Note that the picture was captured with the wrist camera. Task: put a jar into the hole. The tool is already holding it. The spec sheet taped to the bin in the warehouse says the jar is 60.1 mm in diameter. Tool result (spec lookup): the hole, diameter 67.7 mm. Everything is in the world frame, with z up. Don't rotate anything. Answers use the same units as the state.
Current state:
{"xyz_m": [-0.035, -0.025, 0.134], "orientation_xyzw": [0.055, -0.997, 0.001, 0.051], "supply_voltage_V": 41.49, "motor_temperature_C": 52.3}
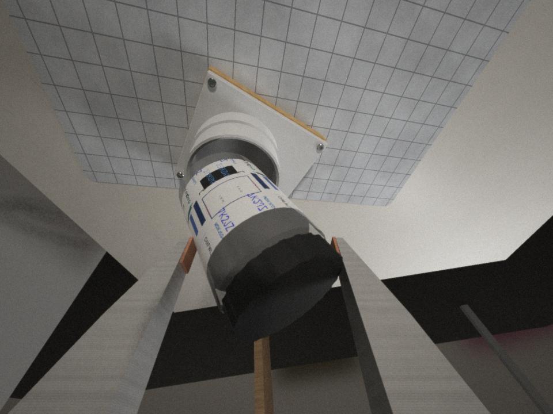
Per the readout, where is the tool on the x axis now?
-0.035
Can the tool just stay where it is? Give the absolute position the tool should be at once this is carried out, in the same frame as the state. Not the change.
[-0.035, -0.025, 0.134]
